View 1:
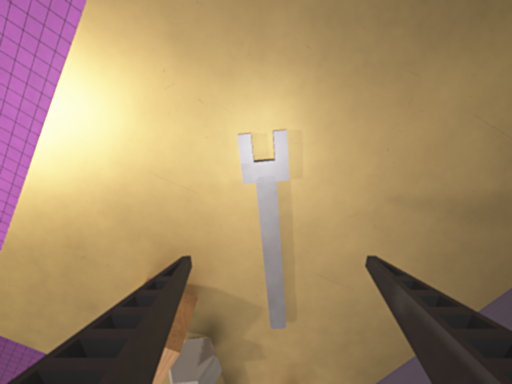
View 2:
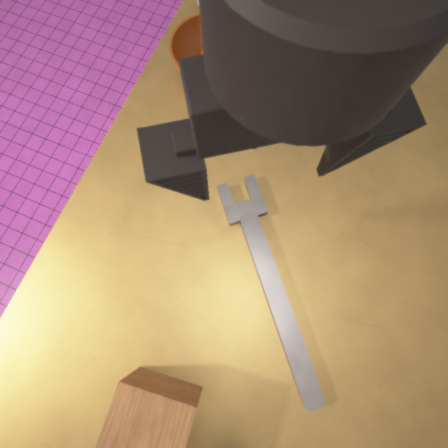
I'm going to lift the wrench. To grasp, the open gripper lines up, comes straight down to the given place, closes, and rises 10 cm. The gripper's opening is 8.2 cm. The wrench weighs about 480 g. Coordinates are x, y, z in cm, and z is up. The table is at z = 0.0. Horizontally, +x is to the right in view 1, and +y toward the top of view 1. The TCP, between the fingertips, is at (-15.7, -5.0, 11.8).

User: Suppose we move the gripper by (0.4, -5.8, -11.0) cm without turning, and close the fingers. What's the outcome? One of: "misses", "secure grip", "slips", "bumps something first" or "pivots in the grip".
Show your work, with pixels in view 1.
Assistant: Open fingertips: (231, 238) and (309, 238)
Their height above the table: 0.8 cm
Way in: clear.
The fingers overlap it by 0.4 cm from their tips.
Width at the pads: 1.9 cm
Once gripped, the pads press on it about 5° from head-on.
Weight: about 480 g
Center of mass: (270, 236), 0.2 cm horizontally from the middle of where it's gripped
The pads can hold that.
Answer: secure grip

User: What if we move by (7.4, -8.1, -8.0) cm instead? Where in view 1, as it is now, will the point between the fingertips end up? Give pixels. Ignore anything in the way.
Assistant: (345, 277)

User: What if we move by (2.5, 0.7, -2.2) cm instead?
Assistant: (320, 225)
